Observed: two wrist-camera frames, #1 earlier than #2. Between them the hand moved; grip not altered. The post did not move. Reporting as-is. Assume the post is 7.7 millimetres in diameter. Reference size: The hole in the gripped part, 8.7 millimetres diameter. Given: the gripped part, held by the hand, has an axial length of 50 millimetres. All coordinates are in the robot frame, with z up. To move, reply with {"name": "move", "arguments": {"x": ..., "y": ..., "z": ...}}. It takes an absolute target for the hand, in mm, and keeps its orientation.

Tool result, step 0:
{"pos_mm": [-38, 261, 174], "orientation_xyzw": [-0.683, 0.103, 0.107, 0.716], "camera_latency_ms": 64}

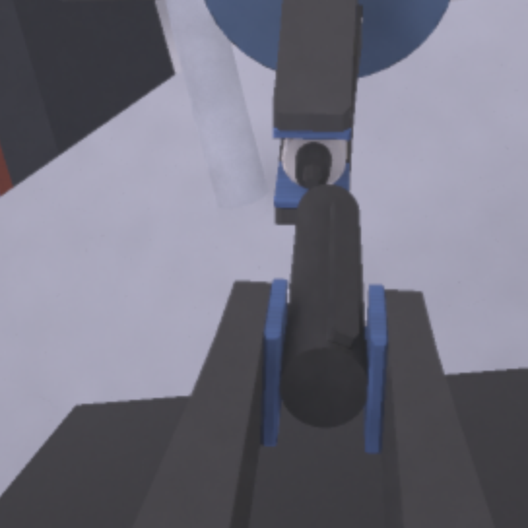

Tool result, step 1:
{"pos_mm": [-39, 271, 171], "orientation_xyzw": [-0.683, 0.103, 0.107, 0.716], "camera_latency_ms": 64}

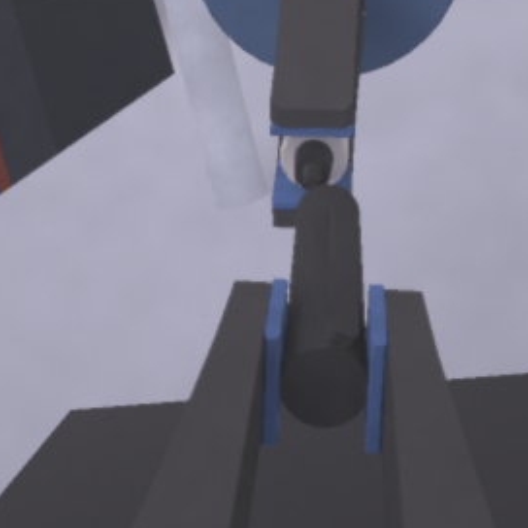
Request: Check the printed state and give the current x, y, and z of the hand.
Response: [-39, 271, 171]

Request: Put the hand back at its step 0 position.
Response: {"name": "move", "arguments": {"x": -38, "y": 261, "z": 174}}
